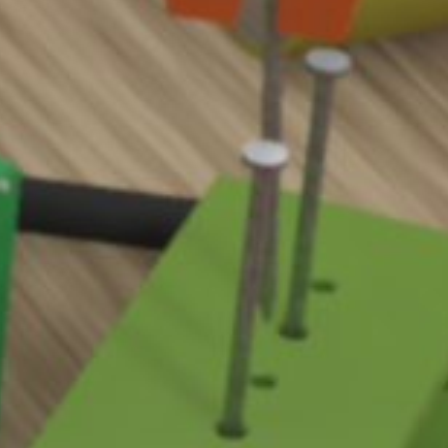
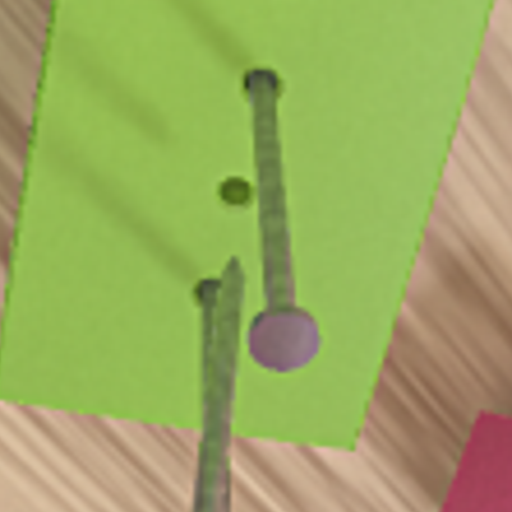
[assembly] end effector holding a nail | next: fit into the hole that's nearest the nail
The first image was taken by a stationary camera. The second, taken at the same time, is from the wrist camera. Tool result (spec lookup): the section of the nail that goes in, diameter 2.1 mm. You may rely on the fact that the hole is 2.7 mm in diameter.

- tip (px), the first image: (266,324)
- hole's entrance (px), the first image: (262,379)
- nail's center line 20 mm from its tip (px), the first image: (271,152)
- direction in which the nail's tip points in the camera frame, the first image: [0.02, 0.87, 0.49]
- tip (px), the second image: (234,256)
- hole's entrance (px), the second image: (235,194)
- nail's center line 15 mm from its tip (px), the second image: (222,371)
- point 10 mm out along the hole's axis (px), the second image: (239,264)
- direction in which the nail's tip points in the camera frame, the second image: [0.09, -0.43, 0.90]
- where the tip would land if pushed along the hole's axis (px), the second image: (232,205)
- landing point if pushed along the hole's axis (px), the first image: (258,384)
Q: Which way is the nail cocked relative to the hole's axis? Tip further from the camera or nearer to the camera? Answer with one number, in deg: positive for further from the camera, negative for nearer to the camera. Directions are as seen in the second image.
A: 2
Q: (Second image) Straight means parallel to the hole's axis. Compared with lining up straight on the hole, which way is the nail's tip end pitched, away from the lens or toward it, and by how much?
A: Away from the lens, 2°
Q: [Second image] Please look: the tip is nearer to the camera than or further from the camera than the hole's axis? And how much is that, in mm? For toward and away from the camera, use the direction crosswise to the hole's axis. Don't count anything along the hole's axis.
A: 1.0 mm further
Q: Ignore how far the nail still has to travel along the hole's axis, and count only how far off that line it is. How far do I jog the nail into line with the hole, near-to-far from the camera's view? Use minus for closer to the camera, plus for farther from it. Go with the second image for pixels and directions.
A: -1.0 mm
